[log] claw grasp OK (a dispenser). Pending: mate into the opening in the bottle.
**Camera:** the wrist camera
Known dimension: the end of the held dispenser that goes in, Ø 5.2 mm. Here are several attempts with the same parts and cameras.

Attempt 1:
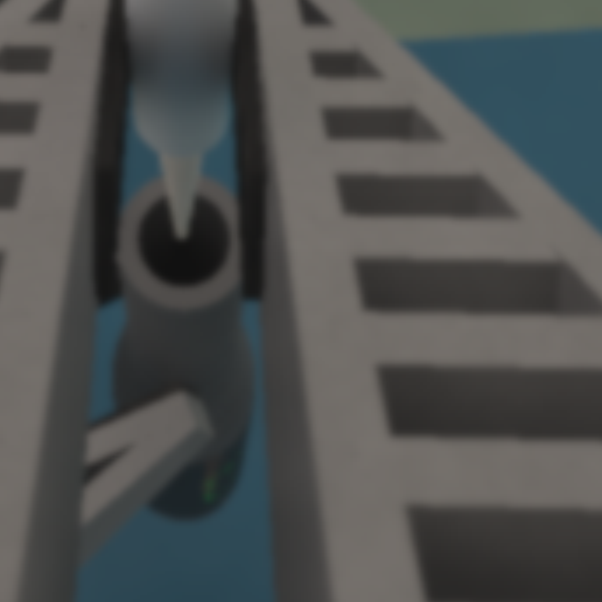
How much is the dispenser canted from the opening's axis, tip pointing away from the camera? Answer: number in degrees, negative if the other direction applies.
0

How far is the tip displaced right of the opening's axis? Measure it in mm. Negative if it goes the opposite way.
0

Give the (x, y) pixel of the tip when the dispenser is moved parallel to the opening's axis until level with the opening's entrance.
(181, 253)

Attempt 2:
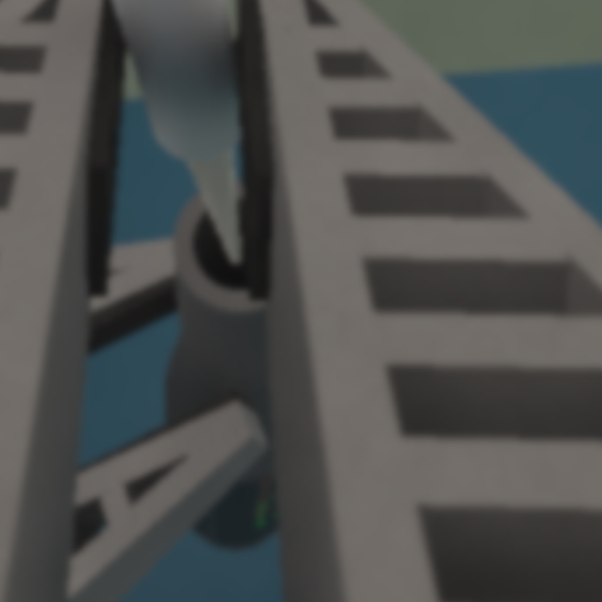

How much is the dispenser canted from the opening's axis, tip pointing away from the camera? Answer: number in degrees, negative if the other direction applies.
-1

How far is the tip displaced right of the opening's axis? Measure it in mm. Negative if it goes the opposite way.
0

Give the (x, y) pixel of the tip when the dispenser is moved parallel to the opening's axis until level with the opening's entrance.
(235, 294)

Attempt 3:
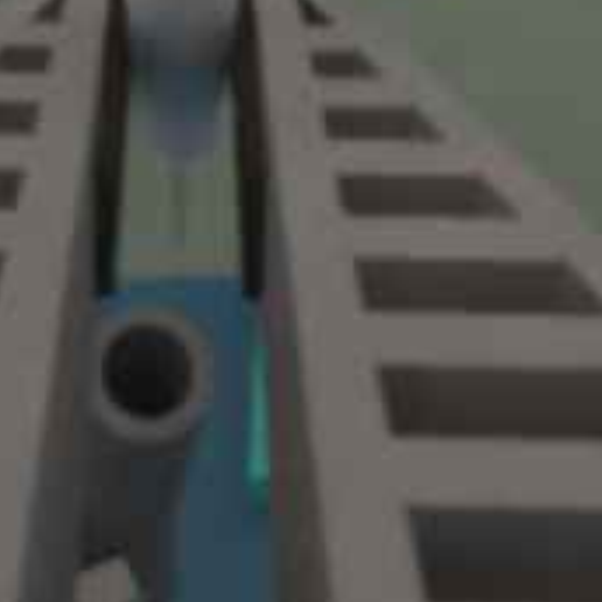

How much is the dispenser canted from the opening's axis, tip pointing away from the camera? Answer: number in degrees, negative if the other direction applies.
10

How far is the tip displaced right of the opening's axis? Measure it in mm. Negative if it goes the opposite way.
1

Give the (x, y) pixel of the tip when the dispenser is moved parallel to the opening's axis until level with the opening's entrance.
(161, 327)

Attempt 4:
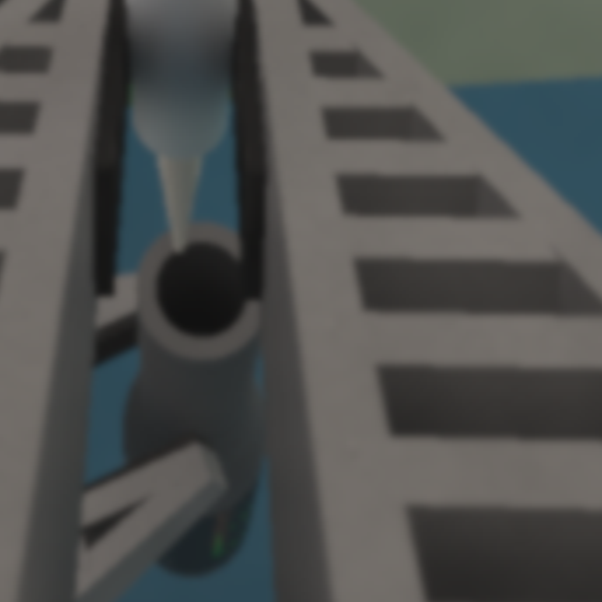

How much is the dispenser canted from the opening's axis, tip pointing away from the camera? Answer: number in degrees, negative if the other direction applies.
0

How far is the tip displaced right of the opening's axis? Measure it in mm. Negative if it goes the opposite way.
-3

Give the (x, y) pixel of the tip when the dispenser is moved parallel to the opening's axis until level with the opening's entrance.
(178, 282)

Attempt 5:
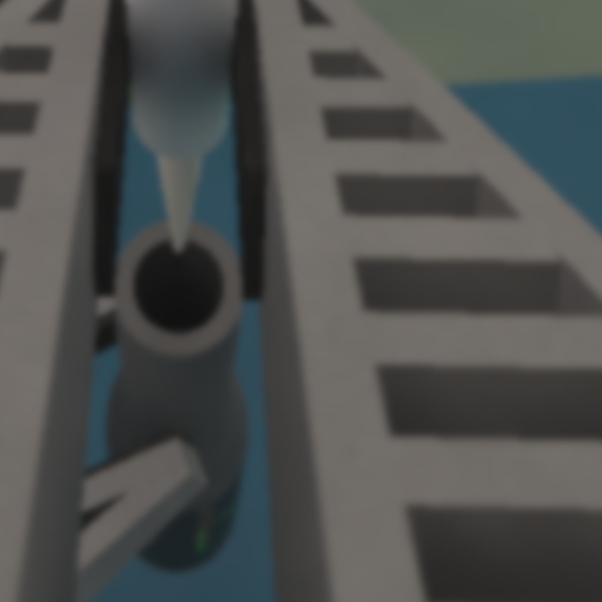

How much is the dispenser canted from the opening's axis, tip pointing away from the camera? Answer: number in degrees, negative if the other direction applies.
0

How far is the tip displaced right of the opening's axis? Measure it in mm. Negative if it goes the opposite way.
0

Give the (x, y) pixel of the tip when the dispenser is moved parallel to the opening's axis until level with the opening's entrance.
(178, 285)

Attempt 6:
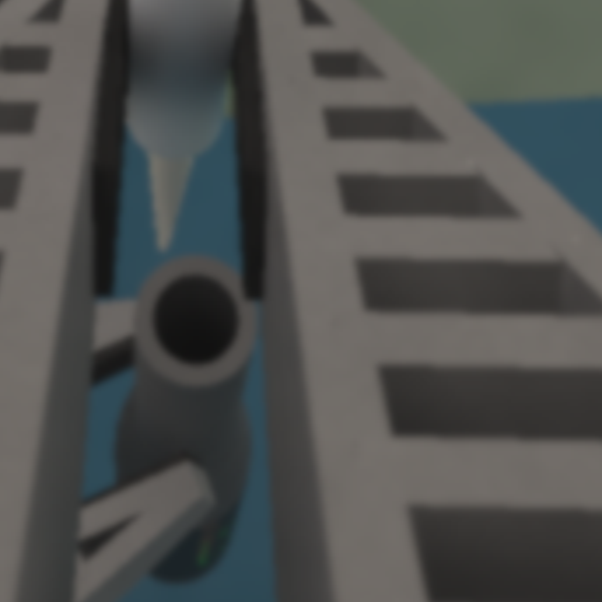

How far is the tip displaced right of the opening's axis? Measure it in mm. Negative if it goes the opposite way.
-4

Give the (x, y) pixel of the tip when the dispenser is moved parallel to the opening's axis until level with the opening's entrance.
(160, 317)

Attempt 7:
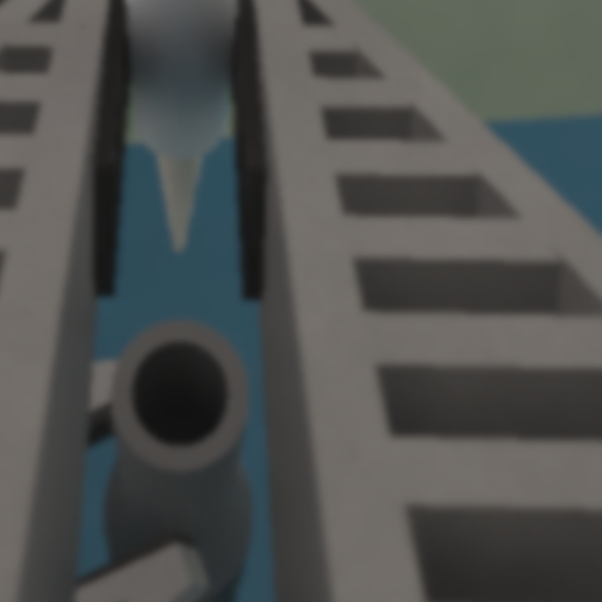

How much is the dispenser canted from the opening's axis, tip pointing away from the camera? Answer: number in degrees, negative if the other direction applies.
0

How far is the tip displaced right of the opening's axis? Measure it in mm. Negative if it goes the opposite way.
0

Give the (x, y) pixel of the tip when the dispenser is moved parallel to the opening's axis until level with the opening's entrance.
(178, 282)

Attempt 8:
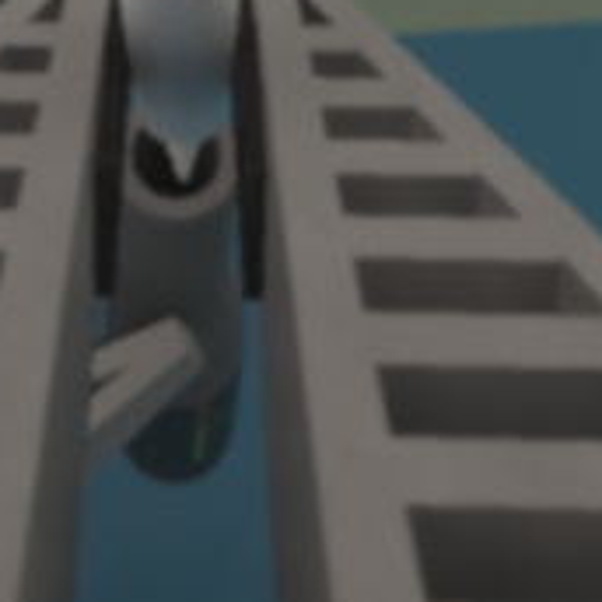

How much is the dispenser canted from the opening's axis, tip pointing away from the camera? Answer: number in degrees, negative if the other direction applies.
10

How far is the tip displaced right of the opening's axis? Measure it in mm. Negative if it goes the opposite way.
1

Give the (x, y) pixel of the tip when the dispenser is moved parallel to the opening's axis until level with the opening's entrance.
(183, 193)
